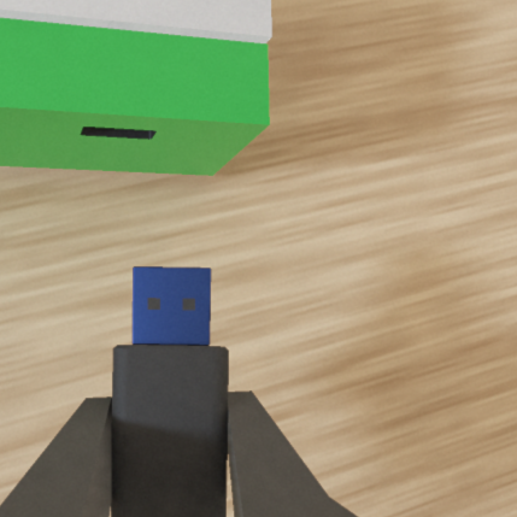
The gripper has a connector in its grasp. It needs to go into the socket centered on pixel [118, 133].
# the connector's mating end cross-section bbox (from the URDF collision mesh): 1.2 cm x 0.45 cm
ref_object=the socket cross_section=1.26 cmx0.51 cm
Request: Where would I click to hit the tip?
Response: [172, 268]

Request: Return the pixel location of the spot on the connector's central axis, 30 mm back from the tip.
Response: [169, 461]

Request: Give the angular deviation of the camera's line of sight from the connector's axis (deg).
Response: 83°

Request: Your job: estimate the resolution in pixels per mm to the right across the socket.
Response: 5.9

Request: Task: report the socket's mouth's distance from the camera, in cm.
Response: 13.0 cm

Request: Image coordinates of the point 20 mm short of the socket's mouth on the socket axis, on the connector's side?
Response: [121, 250]

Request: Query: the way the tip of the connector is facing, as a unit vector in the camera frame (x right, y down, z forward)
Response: [0.02, -1.00, -0.02]

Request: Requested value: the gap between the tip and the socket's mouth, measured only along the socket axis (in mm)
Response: 24.9 mm

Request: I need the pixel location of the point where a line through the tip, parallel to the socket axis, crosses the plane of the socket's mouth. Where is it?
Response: [168, 106]

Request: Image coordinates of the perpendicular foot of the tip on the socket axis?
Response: [122, 278]

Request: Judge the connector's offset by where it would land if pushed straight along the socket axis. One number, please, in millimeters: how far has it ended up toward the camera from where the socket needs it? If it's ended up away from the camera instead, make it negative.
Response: +13.2 mm

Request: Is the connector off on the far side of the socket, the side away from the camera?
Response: No

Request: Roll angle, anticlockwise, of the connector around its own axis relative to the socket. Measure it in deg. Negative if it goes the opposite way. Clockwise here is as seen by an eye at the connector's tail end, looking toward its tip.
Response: 15

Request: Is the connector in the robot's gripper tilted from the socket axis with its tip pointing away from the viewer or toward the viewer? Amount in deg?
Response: 0°

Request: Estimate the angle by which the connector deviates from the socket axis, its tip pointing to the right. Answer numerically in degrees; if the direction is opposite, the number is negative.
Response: 2

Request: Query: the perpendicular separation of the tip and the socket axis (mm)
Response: 15.6 mm
